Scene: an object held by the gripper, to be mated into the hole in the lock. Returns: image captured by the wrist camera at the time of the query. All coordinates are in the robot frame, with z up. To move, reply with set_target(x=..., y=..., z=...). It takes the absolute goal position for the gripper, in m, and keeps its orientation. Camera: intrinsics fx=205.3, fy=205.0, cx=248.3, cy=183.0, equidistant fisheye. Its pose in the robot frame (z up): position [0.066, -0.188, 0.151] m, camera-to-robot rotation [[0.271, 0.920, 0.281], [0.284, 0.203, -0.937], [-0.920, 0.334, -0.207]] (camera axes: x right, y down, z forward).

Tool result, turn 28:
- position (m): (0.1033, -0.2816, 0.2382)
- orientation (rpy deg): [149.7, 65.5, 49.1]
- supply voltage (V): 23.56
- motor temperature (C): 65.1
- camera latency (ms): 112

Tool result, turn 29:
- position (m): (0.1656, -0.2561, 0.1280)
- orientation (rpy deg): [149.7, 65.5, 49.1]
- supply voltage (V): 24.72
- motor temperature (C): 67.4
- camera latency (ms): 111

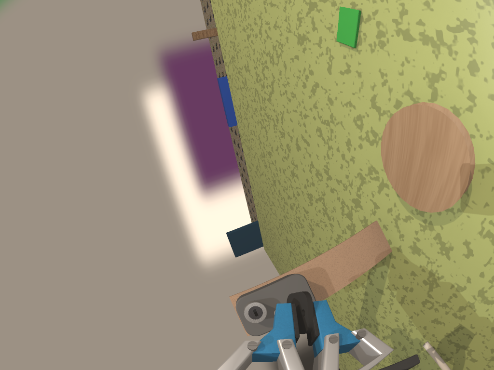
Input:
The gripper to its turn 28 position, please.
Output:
set_target(x=0.1033, y=-0.2816, z=0.2382)

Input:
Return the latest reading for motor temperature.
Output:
67.4 C

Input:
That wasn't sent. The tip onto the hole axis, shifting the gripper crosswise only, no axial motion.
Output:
set_target(x=0.1658, y=-0.2559, z=0.1404)
